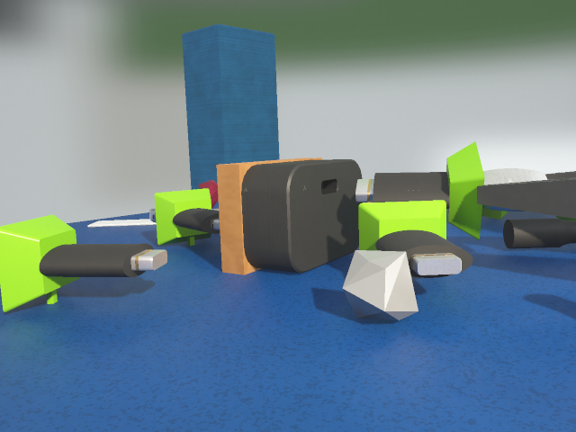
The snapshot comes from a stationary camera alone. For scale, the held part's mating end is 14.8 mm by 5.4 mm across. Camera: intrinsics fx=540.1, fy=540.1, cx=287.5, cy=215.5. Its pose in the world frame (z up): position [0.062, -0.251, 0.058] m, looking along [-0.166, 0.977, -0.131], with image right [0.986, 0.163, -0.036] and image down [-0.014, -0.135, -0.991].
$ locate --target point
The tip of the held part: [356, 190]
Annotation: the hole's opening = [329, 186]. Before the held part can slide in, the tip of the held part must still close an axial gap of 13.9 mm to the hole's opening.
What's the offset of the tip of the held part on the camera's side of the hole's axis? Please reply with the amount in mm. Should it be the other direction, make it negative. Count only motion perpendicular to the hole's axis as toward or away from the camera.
-0.7

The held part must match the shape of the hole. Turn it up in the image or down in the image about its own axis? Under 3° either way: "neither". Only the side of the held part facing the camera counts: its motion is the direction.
up

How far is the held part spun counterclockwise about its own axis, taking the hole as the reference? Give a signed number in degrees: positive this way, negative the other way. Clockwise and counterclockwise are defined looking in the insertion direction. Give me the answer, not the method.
23

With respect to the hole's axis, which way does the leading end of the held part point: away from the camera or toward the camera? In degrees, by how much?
toward, 21°

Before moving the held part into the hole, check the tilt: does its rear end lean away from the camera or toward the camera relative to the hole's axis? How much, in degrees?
away, 21°

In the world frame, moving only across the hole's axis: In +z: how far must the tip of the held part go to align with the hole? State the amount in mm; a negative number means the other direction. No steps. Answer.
1.6

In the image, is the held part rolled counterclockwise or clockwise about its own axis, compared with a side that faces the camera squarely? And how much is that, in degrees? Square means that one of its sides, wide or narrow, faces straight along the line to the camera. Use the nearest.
counterclockwise, 29°

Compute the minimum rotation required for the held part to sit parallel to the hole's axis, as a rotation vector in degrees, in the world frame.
[0, 0, -21]

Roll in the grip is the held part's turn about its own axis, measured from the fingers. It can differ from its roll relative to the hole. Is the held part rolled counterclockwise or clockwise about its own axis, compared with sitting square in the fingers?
counterclockwise

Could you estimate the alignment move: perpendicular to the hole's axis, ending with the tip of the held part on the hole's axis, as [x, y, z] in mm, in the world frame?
[-0.2, -0.5, 1.6]

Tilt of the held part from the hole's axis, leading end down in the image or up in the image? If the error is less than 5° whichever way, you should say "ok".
ok

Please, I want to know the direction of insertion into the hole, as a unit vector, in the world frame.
[-0.91, 0.41, 0.00]
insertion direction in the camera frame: [-0.84, -0.04, 0.55]
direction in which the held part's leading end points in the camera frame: [-0.98, 0.00, 0.22]
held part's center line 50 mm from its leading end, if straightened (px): [467, 192]
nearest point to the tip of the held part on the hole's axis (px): [356, 187]
